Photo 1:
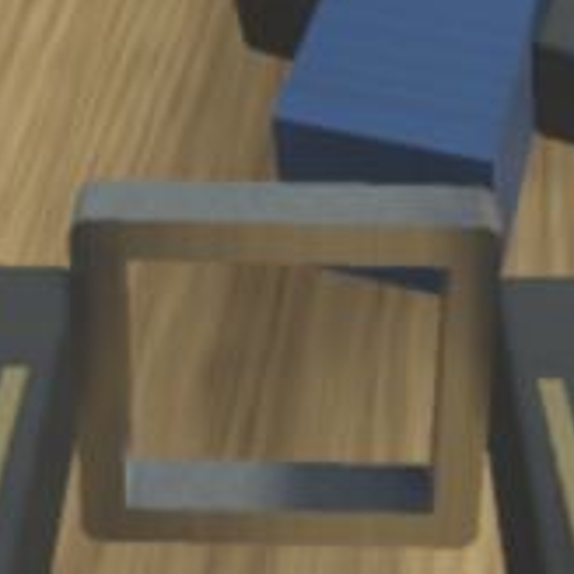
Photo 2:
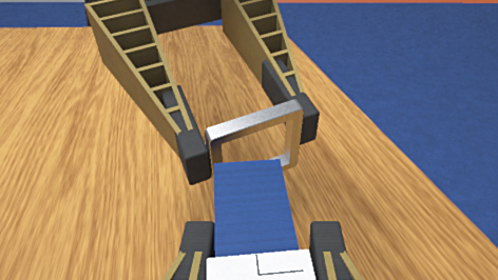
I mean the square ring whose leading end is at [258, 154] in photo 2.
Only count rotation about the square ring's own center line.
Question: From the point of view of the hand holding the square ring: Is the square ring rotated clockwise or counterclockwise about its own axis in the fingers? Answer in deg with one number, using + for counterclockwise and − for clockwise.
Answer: 0
